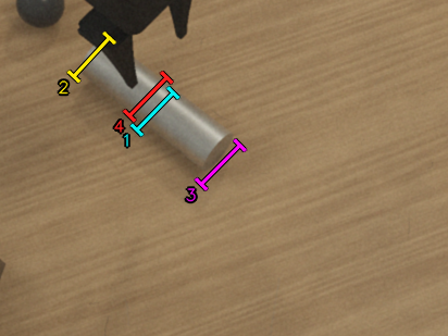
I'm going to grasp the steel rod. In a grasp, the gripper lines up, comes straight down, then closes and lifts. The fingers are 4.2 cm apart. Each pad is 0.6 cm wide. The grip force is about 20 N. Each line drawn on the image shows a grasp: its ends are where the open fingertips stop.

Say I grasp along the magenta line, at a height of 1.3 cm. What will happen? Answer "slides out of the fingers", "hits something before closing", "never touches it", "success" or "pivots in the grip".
never touches it
